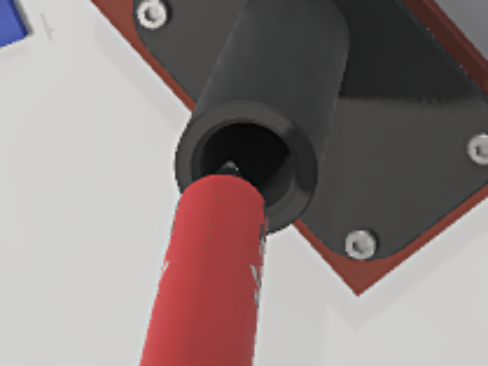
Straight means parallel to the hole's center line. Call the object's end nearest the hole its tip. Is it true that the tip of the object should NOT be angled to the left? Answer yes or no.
yes
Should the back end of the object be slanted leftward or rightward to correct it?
It should be slanted leftward.
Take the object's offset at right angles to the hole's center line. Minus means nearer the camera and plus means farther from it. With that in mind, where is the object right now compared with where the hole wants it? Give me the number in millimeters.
-2 mm
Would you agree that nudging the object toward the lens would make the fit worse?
Yes
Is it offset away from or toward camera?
Toward
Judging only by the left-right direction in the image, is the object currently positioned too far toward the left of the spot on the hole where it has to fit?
Yes
